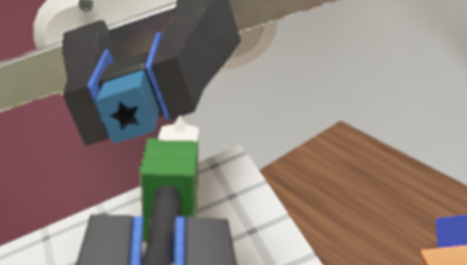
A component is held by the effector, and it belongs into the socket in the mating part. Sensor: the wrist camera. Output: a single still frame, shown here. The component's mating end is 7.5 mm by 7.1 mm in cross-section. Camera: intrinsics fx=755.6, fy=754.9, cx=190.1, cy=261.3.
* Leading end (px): [180, 132]
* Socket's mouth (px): [125, 115]
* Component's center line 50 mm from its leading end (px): [159, 258]
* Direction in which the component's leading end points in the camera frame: [0.05, -0.53, 0.84]
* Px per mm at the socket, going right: 4.1
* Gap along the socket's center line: 25 mm
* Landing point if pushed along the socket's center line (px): [186, 92]
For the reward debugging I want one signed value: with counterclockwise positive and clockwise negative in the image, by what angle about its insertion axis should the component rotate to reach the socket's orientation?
19°
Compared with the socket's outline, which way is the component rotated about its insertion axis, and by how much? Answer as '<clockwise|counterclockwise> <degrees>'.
clockwise 19
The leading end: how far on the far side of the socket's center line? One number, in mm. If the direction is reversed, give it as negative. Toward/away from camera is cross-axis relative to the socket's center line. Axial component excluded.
-10
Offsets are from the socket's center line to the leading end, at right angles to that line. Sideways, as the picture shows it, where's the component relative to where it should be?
Too far right
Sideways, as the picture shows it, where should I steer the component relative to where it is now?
Further left
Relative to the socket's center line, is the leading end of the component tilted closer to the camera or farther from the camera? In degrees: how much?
0°
